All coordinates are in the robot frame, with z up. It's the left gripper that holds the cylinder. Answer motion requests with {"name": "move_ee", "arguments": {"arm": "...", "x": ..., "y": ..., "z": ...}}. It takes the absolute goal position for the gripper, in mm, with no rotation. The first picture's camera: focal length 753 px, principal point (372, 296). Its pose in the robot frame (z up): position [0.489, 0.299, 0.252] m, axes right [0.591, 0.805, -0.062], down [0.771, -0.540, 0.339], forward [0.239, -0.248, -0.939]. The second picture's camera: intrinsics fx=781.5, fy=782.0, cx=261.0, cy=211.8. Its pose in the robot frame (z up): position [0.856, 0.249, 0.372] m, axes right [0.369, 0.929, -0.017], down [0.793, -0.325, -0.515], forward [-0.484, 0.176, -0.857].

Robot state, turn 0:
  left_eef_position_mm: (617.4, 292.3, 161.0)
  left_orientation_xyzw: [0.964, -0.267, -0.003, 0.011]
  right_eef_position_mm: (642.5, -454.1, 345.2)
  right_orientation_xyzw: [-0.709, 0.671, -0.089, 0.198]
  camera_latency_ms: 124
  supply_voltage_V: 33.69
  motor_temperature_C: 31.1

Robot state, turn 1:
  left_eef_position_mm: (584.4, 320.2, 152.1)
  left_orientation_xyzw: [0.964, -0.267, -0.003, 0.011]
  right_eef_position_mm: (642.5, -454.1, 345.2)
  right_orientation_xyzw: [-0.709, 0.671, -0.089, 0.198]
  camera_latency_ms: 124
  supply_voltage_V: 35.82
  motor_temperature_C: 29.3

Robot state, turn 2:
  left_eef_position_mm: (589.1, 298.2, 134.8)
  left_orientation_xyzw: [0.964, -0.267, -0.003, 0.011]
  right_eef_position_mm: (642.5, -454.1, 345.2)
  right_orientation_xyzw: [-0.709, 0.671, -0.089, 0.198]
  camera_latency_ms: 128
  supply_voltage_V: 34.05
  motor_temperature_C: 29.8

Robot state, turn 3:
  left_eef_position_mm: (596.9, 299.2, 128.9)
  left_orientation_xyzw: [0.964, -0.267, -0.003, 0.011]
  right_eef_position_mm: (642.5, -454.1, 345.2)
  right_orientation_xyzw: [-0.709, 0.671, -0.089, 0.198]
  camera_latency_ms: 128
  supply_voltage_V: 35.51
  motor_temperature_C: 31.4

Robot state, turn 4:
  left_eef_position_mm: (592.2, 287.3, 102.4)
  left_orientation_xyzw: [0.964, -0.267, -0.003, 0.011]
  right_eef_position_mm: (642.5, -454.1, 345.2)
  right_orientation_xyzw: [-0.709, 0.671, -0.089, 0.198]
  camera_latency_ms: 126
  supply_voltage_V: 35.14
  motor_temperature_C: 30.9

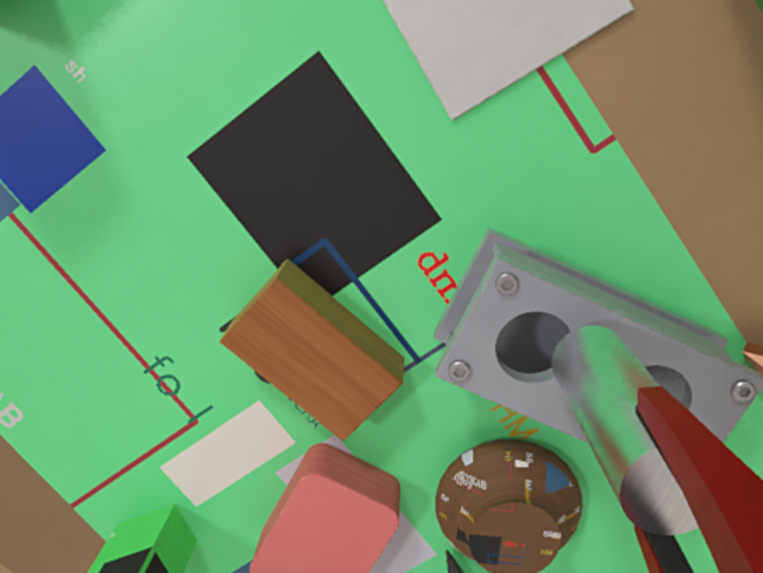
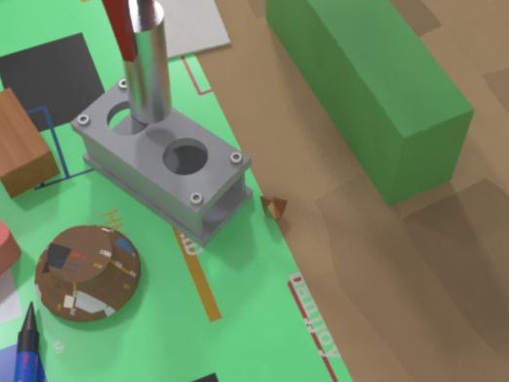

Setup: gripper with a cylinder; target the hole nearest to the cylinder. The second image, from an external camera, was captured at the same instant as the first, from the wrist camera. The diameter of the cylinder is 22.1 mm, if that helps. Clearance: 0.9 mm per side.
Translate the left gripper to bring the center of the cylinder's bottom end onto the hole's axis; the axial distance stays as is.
{"name": "move_ee", "arguments": {"arm": "left", "x": 585.0, "y": 275.1, "z": 102.4}}

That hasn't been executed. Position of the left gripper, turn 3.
(596.9, 299.2, 128.9)

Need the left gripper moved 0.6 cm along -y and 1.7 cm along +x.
{"name": "move_ee", "arguments": {"arm": "left", "x": 609.2, "y": 281.3, "z": 102.4}}
